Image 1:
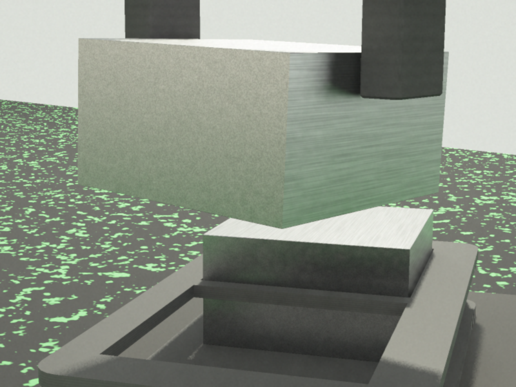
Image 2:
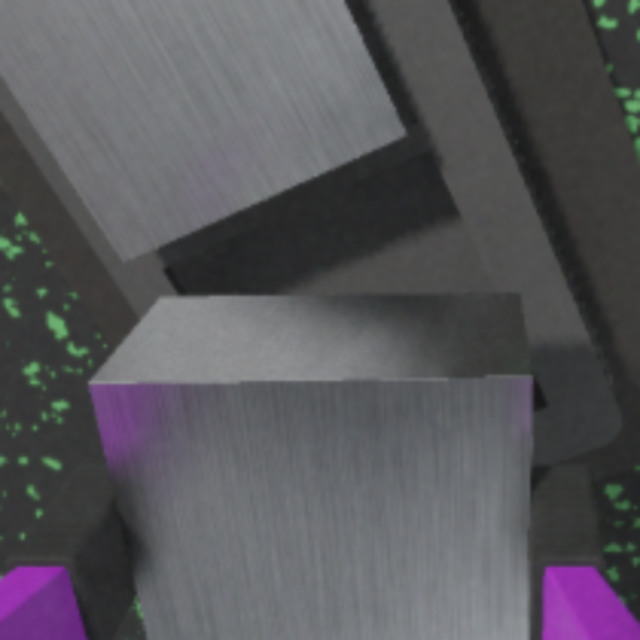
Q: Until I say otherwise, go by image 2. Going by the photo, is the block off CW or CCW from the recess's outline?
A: It's off 23° CW.
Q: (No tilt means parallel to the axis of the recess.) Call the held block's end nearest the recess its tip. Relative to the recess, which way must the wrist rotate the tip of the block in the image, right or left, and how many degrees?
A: Right, 2 degrees
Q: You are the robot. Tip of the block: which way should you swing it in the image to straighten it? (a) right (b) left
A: a
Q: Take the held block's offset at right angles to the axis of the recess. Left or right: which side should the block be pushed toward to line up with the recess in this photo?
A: left
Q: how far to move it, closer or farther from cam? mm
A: closer, 4.6 mm
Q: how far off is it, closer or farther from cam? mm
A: farther, 4.6 mm
